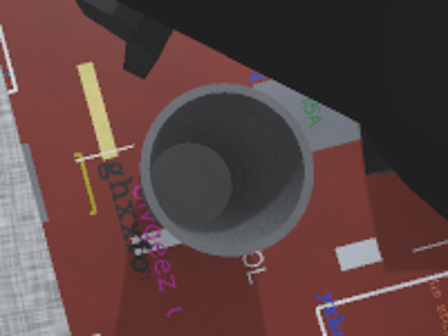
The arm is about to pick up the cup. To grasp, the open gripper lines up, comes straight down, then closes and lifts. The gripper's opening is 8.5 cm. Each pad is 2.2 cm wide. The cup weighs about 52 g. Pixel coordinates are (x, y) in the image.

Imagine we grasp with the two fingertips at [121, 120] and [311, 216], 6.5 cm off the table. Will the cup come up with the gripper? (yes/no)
yes
